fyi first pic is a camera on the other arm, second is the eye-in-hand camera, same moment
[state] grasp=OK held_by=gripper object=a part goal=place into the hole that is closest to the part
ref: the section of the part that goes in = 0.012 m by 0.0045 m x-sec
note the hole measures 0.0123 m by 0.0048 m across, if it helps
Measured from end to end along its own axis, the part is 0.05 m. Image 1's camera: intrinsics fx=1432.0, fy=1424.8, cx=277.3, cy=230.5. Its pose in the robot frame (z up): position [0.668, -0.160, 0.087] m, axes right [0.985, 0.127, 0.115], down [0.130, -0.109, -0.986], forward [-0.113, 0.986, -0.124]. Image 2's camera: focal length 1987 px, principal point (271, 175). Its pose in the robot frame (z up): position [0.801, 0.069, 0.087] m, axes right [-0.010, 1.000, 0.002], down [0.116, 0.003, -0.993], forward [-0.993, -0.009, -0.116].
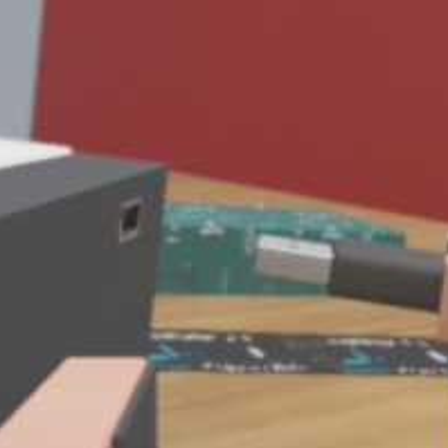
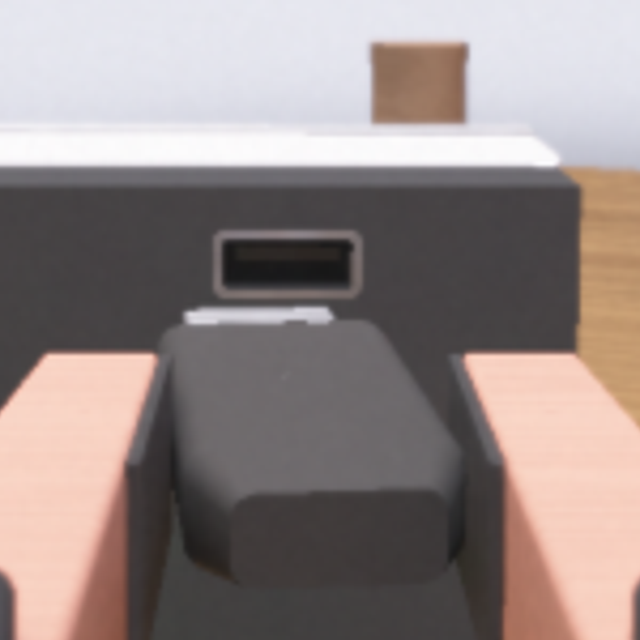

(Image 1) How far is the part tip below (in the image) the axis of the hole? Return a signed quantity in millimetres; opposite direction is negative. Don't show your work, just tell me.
2.8

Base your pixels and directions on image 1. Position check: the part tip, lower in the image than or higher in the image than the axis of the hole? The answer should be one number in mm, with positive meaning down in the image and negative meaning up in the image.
2.8

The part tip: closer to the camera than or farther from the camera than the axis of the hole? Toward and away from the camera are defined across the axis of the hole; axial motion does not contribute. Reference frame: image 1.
closer

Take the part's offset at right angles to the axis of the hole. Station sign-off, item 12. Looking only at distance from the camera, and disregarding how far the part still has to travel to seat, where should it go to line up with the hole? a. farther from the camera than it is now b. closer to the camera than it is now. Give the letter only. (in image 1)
a

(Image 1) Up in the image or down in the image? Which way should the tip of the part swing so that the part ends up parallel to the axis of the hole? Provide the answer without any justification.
down

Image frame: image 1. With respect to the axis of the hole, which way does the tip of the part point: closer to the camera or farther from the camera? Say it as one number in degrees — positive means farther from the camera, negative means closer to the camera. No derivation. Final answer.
-7

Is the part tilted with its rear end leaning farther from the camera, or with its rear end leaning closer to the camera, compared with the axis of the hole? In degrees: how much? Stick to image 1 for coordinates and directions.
farther, 7 deg

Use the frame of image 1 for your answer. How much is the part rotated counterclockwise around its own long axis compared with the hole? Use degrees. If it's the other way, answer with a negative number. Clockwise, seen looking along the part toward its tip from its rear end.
0

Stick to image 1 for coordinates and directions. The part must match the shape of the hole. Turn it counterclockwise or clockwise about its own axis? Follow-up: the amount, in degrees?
0 deg
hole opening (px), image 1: (130, 219)
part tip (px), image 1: (256, 253)
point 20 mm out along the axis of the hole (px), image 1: (250, 235)
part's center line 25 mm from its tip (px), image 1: (410, 277)
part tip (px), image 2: (257, 334)
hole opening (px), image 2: (287, 264)
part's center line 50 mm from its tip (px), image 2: (339, 536)
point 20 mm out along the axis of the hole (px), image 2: (287, 302)
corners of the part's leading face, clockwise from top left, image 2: (184, 310), (328, 306), (328, 359), (185, 362)
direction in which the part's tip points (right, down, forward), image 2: [-0.10, -0.16, 0.98]
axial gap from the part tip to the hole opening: 21.7 mm
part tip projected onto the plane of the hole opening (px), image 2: (260, 289)
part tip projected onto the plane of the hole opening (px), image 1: (125, 235)

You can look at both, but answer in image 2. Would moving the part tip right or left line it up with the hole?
right

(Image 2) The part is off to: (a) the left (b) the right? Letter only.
a
